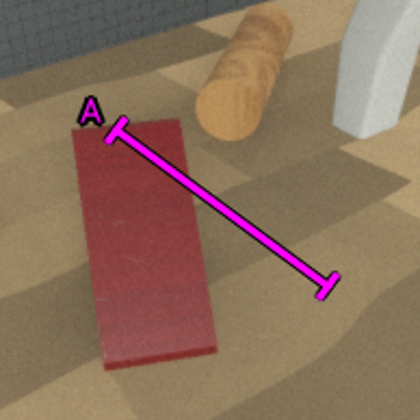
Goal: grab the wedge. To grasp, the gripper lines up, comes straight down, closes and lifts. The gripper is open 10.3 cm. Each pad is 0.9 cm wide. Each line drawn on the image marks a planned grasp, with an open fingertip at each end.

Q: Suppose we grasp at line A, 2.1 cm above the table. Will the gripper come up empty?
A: Yes.
